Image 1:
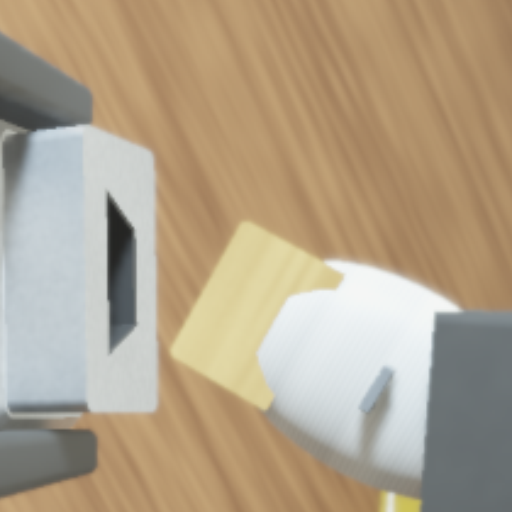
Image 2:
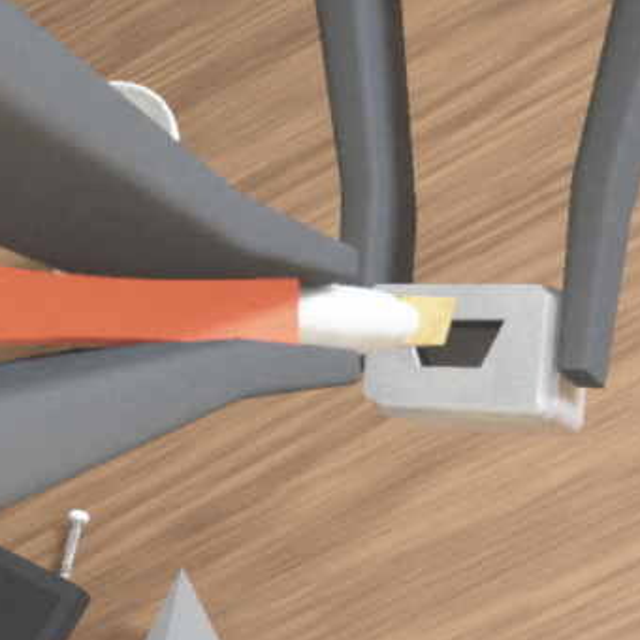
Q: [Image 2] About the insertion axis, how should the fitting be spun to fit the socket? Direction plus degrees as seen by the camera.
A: CW 3°
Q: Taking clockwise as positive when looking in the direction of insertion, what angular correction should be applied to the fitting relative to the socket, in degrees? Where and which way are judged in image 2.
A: 3°
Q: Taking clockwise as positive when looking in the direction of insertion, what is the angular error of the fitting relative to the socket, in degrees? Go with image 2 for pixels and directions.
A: -3°
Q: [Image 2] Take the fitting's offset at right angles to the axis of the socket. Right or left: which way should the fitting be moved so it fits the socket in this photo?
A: right
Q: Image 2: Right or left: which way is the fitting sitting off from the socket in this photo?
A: left
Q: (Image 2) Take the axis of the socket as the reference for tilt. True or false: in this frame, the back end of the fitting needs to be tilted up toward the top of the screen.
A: True
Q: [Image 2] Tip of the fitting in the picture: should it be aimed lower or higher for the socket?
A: lower
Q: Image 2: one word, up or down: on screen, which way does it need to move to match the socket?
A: down
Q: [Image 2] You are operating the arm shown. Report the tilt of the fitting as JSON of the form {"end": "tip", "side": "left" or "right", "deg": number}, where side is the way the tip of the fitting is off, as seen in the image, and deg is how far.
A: {"end": "tip", "side": "right", "deg": 32}
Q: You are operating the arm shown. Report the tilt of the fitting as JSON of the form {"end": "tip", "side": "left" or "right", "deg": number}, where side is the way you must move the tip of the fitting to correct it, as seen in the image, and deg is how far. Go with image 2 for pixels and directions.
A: {"end": "tip", "side": "left", "deg": 32}
